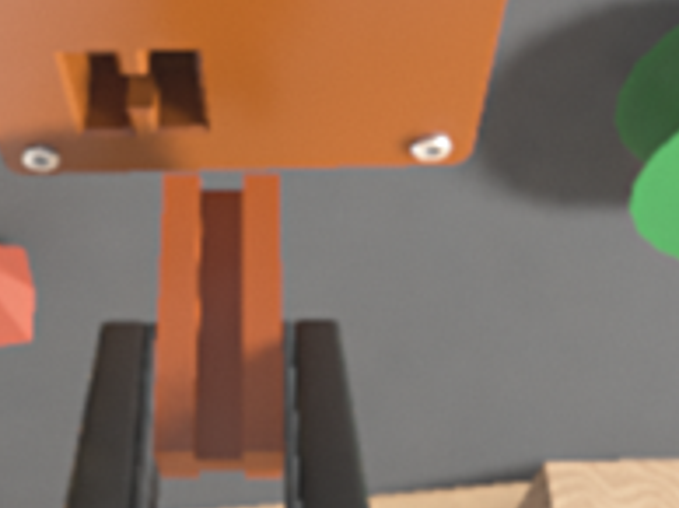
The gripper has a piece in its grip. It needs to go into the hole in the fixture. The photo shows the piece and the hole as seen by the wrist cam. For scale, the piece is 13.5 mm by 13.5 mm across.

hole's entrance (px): [136, 95]
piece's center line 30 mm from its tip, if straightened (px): [220, 440]
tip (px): [222, 197]
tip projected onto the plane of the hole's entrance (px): [223, 140]
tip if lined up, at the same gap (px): [132, 154]
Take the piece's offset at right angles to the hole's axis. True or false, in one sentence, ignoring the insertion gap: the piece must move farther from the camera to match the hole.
False, it must not move farther from the camera.
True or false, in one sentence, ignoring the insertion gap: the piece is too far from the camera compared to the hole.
True, it is too far from the camera.
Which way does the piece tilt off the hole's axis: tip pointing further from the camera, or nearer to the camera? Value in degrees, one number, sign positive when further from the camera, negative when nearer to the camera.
-7
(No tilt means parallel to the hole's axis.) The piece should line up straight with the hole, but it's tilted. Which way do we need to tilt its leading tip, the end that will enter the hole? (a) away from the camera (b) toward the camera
a
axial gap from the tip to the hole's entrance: 9 mm
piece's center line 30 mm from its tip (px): [220, 449]
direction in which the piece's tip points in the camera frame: [0.00, -0.87, 0.50]
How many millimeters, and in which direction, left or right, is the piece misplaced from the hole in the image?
11 mm, right
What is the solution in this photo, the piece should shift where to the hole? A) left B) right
A
